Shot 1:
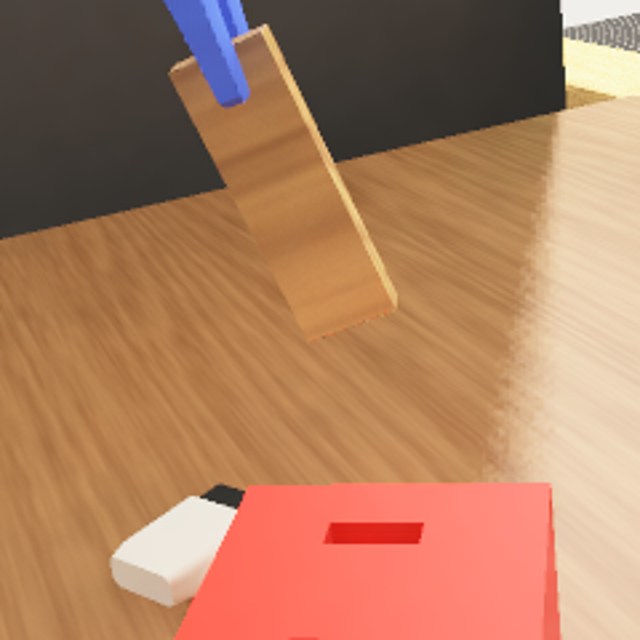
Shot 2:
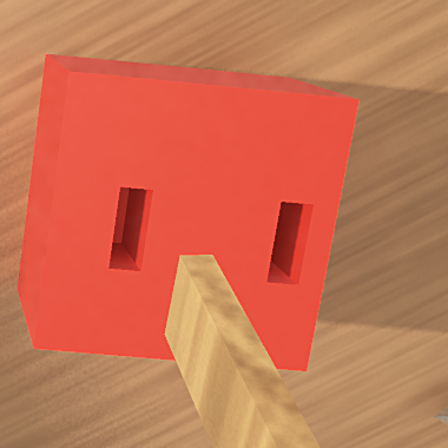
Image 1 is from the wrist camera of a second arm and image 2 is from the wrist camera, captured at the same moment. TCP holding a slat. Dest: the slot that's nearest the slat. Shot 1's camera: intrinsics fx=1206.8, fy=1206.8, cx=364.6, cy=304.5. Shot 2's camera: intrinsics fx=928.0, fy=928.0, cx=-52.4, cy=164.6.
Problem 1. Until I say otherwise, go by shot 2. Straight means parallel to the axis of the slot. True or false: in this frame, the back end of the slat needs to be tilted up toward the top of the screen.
True
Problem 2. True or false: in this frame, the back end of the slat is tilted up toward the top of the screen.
False
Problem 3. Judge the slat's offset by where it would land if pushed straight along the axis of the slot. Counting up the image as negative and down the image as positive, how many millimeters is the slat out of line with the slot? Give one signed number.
-1 mm
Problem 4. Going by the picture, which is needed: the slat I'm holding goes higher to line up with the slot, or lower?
lower
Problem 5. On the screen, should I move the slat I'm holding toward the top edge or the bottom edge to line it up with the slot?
bottom
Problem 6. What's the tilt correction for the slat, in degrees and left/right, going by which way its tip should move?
3° right
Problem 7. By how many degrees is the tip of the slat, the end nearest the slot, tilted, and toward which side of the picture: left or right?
3° to the left
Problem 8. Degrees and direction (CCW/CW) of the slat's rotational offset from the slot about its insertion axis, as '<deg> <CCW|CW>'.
4 CCW
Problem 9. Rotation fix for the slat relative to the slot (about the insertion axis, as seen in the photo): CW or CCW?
CW
